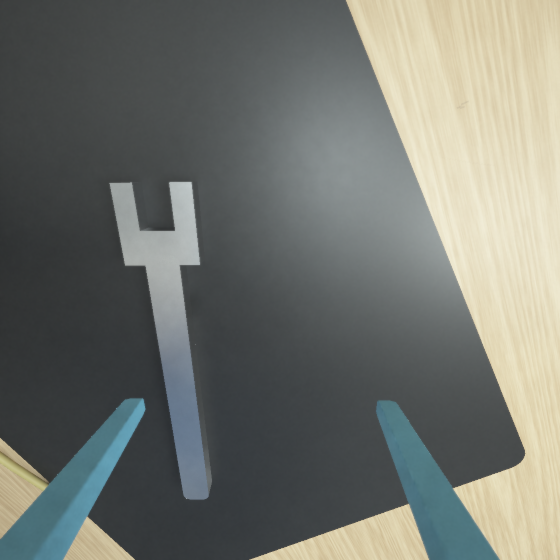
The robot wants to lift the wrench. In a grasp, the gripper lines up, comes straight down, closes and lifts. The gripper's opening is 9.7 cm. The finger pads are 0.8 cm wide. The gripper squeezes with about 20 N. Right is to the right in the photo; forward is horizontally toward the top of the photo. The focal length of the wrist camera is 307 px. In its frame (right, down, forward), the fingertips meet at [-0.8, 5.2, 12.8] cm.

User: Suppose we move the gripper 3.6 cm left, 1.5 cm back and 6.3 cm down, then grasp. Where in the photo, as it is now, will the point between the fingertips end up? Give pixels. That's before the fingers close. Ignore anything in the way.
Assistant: [210, 352]

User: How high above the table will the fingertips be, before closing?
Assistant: 0.7 cm

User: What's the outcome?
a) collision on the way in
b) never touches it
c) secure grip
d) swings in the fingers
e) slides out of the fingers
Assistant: c
